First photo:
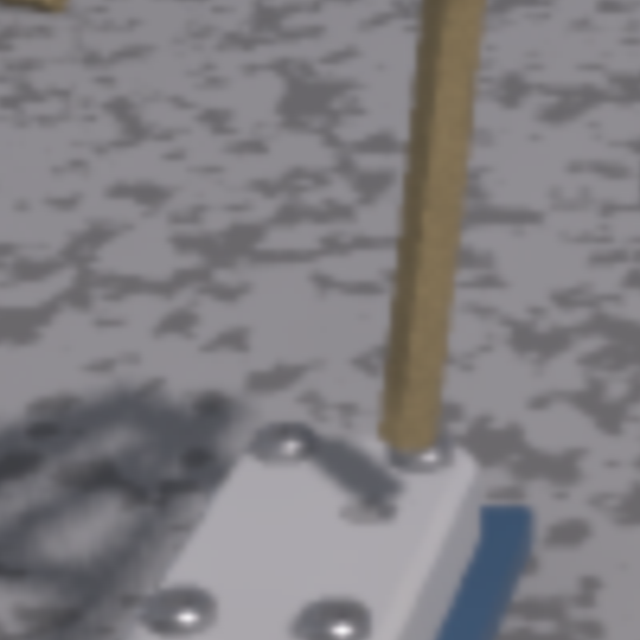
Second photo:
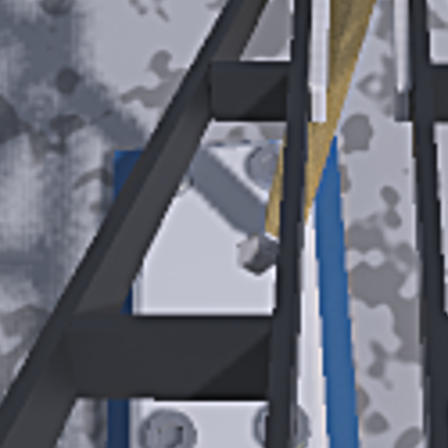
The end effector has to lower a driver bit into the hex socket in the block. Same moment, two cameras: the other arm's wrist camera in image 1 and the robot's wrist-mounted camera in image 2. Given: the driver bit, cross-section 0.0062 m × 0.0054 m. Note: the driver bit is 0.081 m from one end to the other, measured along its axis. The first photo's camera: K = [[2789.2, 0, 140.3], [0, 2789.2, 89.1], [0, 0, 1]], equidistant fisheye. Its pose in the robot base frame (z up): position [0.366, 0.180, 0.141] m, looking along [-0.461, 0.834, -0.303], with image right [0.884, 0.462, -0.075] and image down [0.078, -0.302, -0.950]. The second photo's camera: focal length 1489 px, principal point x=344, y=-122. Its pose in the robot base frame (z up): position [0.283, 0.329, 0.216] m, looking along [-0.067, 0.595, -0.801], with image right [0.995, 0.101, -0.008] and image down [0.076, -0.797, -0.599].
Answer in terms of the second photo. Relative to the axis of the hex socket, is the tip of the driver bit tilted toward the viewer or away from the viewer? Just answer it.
Away
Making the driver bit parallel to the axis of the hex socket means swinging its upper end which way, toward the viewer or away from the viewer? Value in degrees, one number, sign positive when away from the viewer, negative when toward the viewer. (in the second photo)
+3
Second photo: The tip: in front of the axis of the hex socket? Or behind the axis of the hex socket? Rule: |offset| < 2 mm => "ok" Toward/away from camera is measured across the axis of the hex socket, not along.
ok
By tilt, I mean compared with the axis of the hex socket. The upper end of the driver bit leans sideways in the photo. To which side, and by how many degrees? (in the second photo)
Right, 8°
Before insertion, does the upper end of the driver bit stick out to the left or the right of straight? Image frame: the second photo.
right
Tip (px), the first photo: x=407, y=439
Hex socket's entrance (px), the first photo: x=368, y=511
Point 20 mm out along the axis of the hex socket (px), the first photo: x=359, y=330
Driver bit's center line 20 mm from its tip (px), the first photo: x=426, y=260
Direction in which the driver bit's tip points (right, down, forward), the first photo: [-0.05, 0.92, 0.38]
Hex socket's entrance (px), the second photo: x=257, y=253
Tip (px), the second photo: x=283, y=222
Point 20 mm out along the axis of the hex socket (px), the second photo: x=249, y=193
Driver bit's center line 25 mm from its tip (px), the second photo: x=305, y=145
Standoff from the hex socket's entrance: 7.9 mm
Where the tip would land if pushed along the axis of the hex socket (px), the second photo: x=286, y=245
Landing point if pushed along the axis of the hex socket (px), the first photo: x=410, y=509
